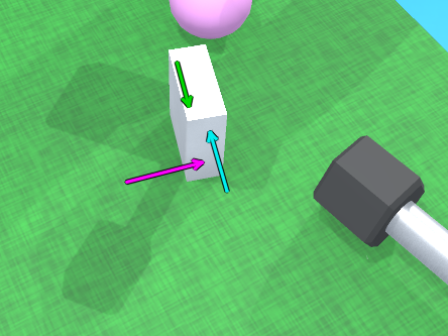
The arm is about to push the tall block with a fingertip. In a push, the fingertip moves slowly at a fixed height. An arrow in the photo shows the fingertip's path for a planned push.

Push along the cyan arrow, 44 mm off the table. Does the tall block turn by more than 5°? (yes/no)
no
